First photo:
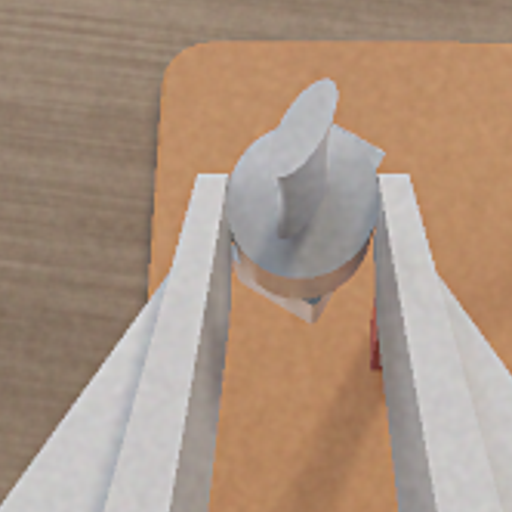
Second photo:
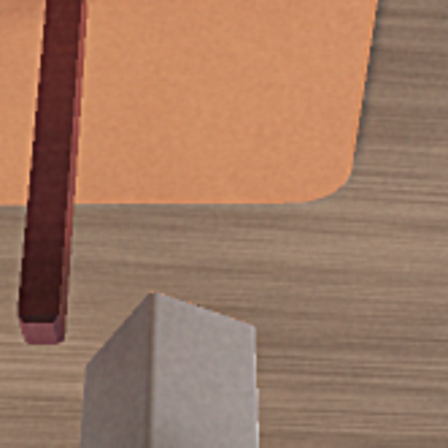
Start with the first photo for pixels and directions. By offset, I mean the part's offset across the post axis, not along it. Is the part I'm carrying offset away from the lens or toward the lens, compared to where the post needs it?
It's offset toward the lens.
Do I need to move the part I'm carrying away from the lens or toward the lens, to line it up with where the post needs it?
I need to move it away from the lens.
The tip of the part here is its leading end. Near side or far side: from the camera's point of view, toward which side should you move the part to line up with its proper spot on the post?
Far side
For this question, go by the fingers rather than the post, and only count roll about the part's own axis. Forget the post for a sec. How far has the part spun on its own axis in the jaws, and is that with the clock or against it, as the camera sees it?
30 degrees with the clock
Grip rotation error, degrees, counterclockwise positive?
-30°
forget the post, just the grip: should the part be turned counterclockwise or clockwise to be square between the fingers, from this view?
counterclockwise
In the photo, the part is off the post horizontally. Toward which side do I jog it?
The right side
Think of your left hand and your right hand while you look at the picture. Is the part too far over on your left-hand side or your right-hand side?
It's too far over on the left-hand side.
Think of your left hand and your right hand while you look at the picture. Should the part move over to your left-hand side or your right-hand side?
It should move over to the right-hand side.
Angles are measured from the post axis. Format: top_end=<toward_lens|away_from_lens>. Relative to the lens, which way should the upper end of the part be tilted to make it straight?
top_end=away_from_lens
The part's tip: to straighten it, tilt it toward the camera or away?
Toward, by 13°.
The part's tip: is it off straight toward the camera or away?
Away, by 13°.
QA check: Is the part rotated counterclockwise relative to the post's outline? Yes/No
No
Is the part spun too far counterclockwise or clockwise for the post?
Clockwise
